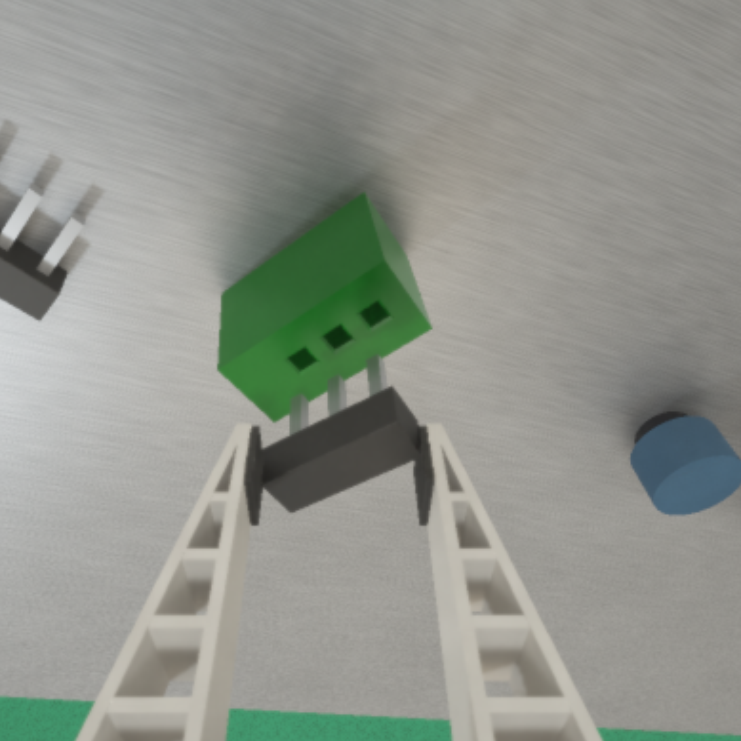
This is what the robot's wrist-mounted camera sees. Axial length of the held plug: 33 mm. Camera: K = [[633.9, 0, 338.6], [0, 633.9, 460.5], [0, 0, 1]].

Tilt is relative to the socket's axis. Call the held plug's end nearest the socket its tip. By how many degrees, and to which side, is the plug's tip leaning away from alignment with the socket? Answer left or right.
4 degrees, right

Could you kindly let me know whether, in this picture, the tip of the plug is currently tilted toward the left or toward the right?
The tip is tilted toward the right.

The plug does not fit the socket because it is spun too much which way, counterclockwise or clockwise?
clockwise

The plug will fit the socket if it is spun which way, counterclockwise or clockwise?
counterclockwise

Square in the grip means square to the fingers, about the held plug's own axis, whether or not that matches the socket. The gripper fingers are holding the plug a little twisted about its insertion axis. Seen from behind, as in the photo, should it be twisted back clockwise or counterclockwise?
Clockwise

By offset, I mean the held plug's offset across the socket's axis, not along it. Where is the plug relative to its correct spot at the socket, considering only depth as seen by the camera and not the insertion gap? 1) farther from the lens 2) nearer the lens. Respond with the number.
1

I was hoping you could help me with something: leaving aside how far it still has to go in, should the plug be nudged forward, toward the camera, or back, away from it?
forward

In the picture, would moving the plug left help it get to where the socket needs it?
No
